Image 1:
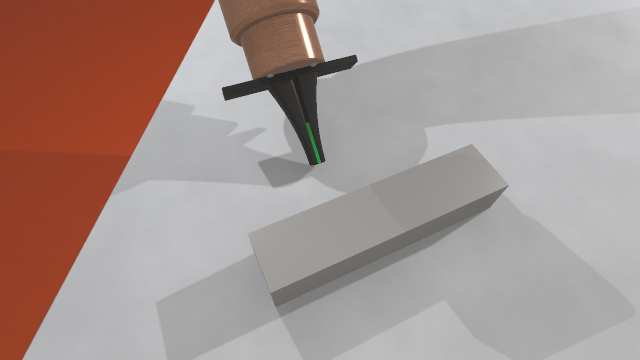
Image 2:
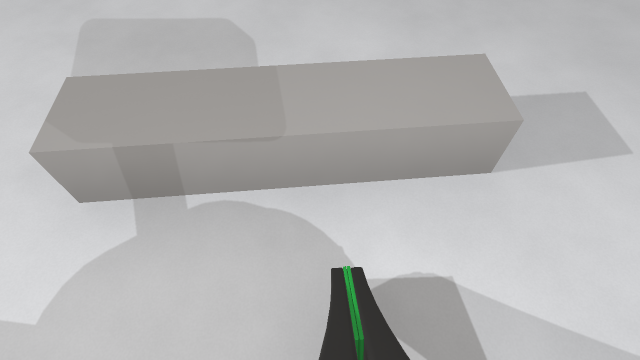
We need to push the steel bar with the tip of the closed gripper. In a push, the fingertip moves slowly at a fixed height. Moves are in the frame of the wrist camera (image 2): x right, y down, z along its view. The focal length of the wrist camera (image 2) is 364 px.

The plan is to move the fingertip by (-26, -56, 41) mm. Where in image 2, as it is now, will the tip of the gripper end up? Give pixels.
(280, 132)

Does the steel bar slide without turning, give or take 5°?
Yes.
